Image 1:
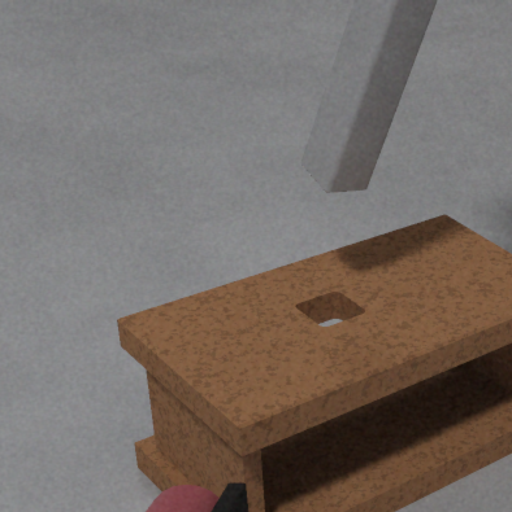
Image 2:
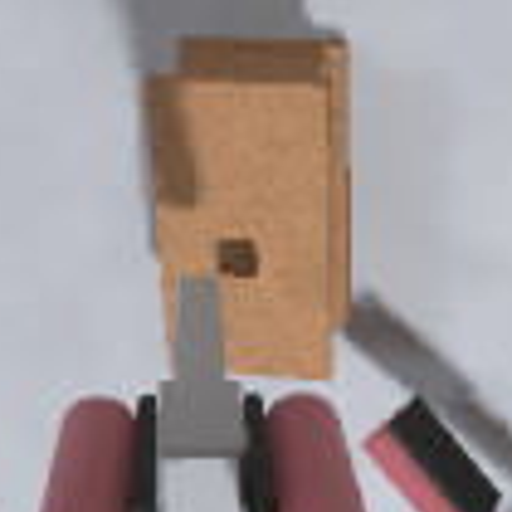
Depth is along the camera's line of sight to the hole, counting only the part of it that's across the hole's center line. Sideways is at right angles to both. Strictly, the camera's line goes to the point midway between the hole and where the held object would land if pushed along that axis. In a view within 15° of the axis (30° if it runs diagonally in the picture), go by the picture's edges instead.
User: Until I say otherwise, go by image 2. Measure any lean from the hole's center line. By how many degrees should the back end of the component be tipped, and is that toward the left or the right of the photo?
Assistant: 9°, toward the left.
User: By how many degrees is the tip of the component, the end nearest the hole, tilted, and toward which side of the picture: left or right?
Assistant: 9° to the left
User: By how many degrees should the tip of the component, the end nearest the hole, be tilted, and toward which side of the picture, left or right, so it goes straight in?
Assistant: 9° to the right
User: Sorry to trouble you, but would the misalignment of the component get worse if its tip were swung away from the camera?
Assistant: Yes
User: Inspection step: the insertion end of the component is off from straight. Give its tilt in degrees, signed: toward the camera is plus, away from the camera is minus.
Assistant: -17°
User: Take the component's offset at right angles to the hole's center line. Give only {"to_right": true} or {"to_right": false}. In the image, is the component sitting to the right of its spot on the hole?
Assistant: {"to_right": false}
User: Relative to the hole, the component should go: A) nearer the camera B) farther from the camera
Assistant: B
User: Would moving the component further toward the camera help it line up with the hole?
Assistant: No
